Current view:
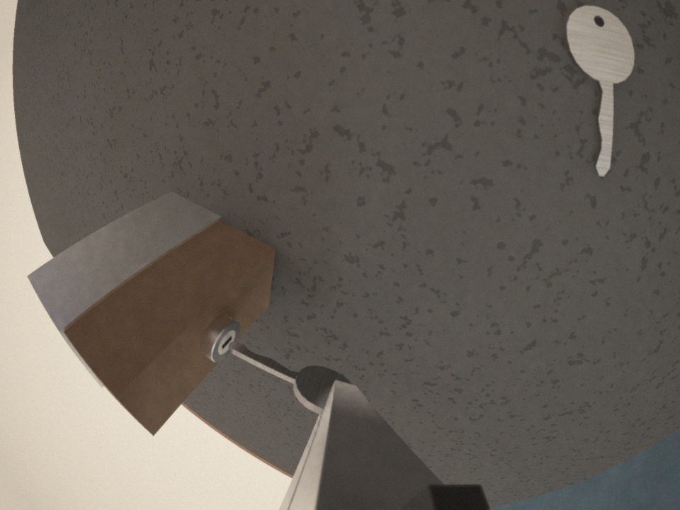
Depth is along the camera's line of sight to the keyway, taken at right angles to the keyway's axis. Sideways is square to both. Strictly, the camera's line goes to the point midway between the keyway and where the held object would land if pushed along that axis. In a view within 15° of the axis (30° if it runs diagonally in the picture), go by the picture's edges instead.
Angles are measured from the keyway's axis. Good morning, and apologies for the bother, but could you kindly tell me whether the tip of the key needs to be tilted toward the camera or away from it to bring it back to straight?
Away
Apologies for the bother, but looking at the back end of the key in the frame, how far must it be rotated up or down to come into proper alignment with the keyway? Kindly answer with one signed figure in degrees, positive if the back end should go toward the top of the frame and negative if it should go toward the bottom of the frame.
-5°
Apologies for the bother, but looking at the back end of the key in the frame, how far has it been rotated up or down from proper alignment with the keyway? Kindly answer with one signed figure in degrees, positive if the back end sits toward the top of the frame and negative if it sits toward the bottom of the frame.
+5°
